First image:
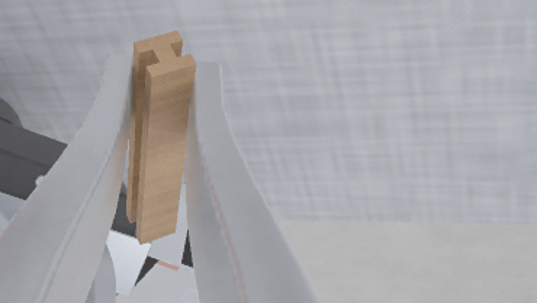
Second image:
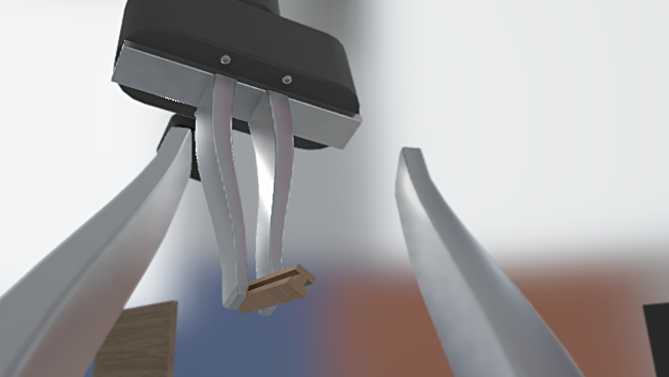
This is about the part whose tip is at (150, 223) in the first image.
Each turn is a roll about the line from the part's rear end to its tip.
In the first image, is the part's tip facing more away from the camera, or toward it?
Away
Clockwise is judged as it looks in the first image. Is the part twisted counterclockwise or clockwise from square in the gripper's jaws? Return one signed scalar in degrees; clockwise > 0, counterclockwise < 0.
-27
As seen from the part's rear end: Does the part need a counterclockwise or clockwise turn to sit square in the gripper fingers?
Clockwise
